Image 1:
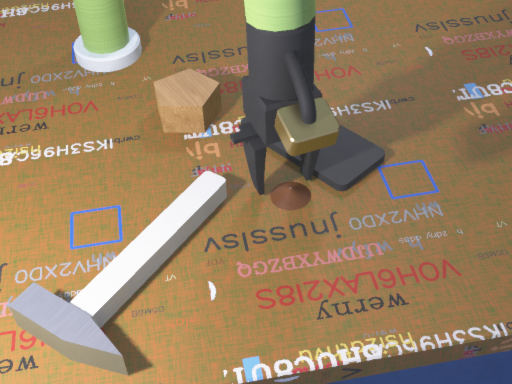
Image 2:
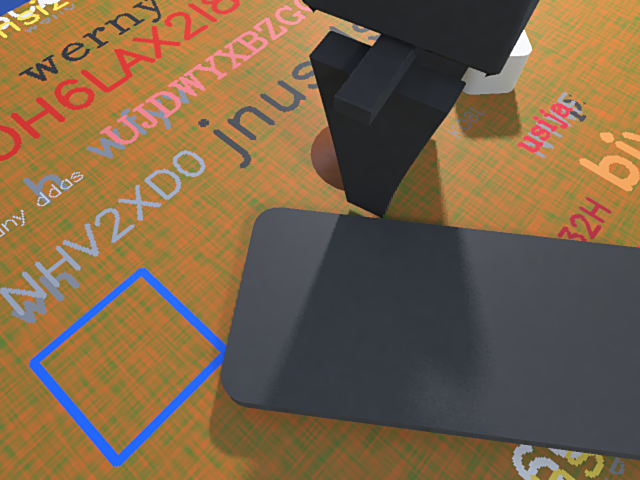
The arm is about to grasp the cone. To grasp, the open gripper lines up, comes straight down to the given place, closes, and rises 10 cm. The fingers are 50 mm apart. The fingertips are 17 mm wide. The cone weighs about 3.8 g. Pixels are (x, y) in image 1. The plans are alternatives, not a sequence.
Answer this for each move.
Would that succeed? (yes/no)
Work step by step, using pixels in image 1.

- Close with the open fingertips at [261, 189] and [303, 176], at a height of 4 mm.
Way in: clear.
The fingers overlap it by 3 mm from their tips.
They meet a corner or a slope.
That's too steep for friction to hold.
Answer: no

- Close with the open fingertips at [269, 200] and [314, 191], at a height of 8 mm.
Way in: clear.
The fingers overlap it by 4 mm from their tips.
They meet a corner or a slope.
That's too steep for friction to hold.
Answer: no
